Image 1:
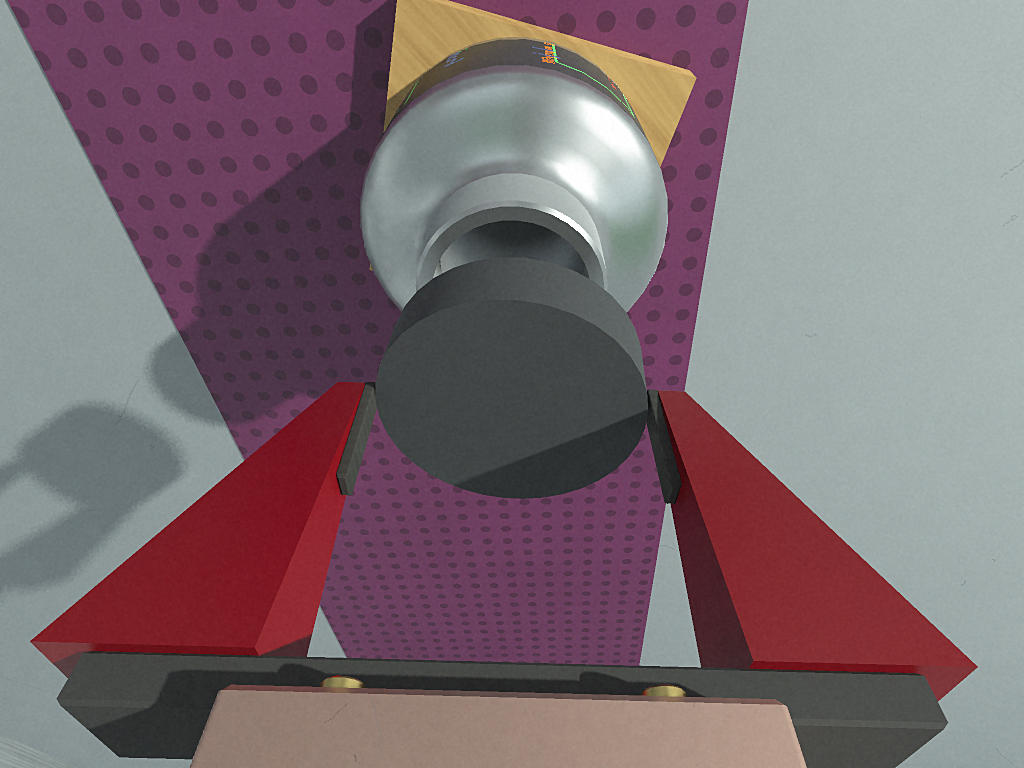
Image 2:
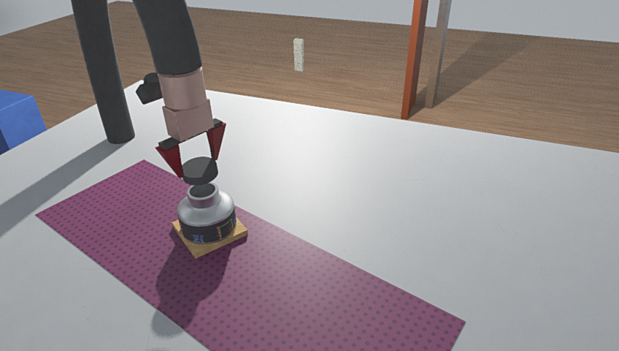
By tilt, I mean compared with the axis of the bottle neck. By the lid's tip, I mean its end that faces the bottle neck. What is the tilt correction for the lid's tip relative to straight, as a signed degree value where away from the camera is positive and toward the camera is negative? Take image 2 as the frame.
-3°

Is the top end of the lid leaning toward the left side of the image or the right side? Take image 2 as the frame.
Left side

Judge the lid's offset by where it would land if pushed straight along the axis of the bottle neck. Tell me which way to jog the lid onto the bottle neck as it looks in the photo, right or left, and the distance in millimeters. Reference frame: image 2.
Left, 1.5 millimeters

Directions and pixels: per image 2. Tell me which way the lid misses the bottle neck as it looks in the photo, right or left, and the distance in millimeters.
Right, 1.5 millimeters

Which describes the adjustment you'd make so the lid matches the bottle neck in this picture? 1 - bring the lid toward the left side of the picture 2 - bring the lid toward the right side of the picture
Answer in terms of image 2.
1
